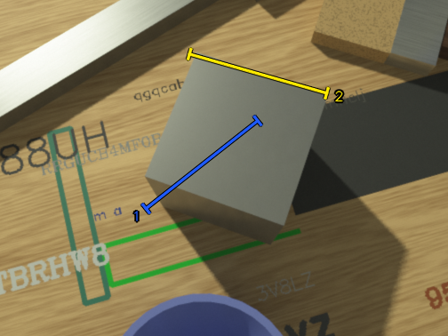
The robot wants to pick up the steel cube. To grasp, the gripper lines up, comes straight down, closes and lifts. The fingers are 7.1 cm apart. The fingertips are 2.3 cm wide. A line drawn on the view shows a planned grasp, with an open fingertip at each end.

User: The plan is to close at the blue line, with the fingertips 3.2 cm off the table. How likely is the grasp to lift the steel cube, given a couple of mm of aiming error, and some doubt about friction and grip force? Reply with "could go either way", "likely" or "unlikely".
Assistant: unlikely
